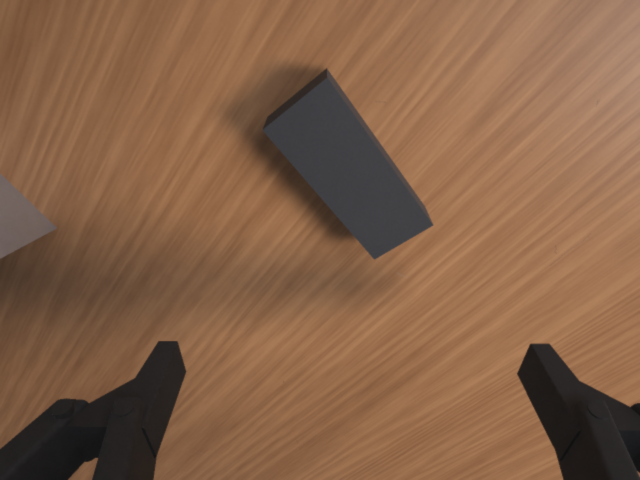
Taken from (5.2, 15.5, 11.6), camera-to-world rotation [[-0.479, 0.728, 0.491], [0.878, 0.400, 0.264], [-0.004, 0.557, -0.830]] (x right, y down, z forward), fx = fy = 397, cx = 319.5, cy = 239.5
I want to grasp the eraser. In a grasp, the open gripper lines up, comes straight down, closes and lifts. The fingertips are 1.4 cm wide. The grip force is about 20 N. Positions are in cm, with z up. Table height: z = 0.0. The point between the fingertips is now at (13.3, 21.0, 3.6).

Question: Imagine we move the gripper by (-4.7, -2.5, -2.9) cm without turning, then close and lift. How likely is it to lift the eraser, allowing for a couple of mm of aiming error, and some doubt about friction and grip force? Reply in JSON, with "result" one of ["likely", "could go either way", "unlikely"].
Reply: {"result": "likely"}
